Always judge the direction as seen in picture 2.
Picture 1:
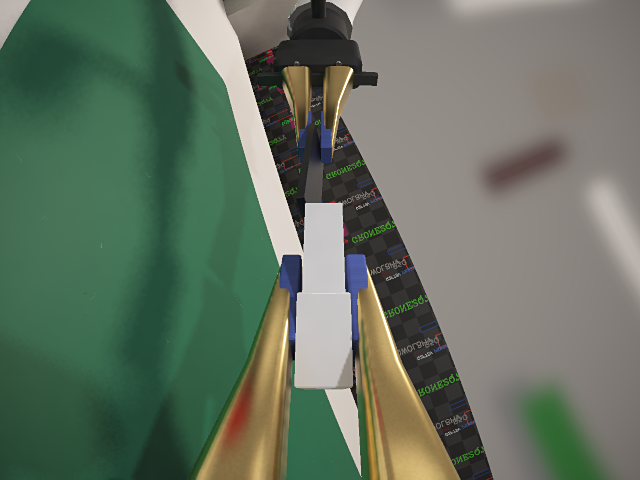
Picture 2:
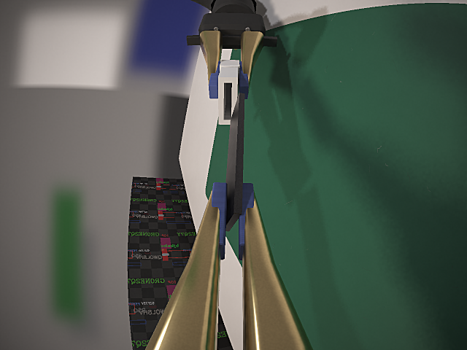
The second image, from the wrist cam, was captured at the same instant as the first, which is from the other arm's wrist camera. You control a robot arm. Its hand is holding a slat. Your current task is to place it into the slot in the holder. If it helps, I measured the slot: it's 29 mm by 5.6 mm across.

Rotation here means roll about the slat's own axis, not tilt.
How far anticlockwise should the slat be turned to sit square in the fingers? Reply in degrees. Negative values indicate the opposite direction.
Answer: 12
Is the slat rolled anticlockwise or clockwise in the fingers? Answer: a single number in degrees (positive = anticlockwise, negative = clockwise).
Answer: -12
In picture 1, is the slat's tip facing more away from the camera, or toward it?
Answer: toward
